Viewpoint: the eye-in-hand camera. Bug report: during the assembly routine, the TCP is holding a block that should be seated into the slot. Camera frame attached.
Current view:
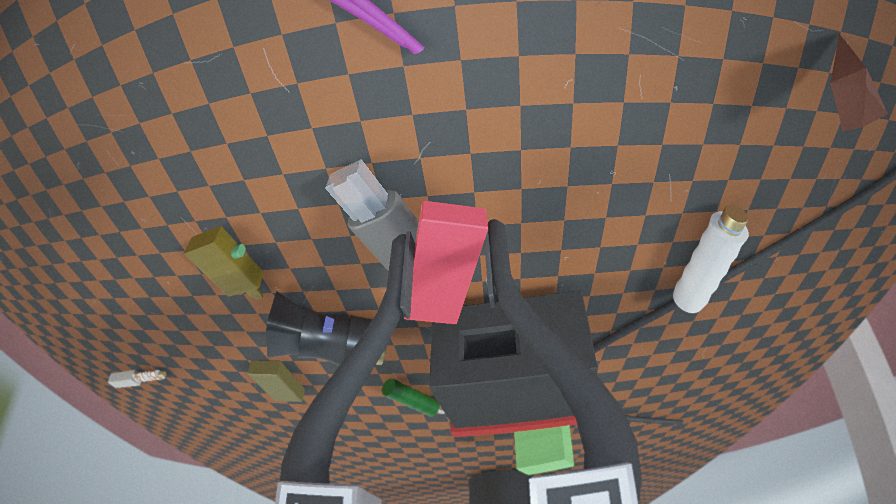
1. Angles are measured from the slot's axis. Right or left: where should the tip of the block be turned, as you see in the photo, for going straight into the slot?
right

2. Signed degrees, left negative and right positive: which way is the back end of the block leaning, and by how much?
+21°

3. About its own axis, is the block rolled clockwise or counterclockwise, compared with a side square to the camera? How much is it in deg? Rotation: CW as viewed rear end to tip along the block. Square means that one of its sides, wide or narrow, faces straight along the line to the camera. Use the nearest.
counterclockwise, 10°

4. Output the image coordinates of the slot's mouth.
(488, 342)

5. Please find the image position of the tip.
(430, 312)

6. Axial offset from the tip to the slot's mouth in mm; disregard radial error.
25.3 mm

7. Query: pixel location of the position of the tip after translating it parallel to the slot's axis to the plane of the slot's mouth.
(448, 351)
